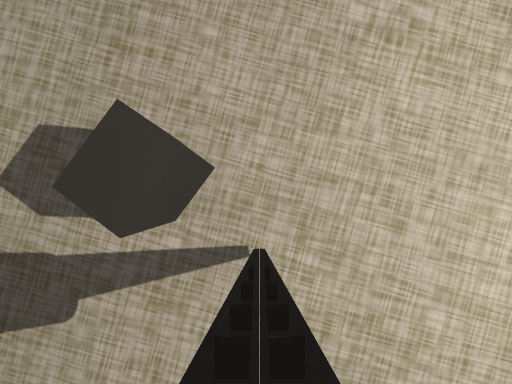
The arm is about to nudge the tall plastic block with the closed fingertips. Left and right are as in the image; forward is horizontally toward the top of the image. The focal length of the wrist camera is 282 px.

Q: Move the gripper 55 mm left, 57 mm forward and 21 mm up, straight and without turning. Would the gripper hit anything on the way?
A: Yes

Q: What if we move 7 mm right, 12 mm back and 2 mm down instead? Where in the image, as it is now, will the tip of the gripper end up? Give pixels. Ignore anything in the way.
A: (270, 274)
